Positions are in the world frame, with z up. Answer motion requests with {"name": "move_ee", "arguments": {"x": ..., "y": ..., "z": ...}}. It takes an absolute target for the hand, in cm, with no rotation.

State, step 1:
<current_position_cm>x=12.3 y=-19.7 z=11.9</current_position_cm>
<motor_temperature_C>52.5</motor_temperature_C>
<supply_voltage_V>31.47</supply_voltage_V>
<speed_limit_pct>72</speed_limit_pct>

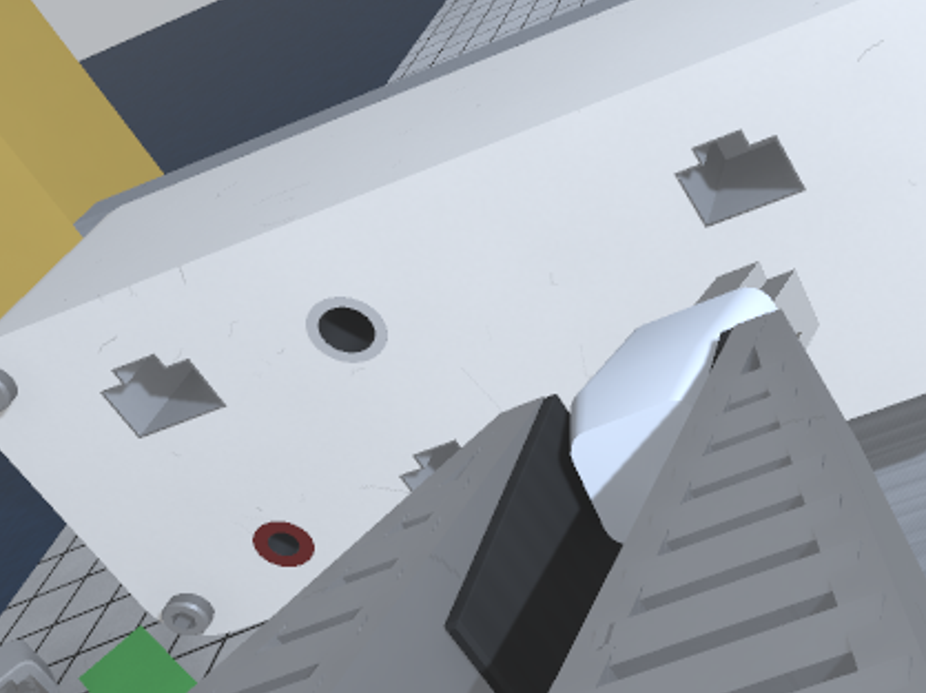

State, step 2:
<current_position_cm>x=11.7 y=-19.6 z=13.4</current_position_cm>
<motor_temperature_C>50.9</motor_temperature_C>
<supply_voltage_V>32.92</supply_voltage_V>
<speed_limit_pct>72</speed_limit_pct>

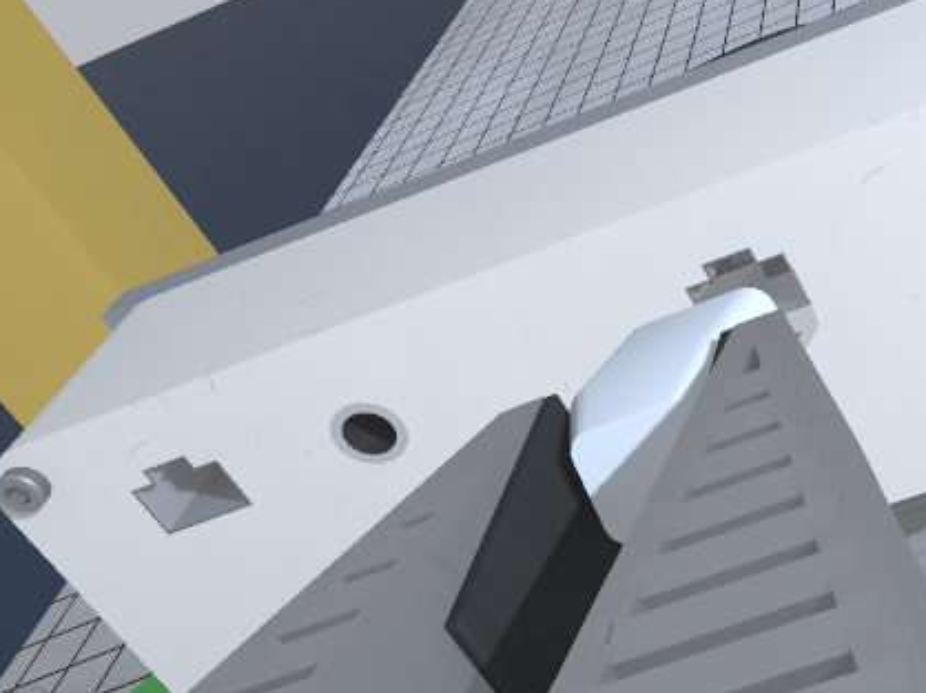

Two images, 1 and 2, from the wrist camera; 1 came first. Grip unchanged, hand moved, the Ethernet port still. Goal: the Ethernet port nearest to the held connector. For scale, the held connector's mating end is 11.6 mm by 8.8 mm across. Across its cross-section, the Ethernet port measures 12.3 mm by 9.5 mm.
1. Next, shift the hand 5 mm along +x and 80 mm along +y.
{"name": "move_ee", "arguments": {"x": 12.2, "y": -11.6, "z": 13.4}}
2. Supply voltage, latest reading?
32.92 V
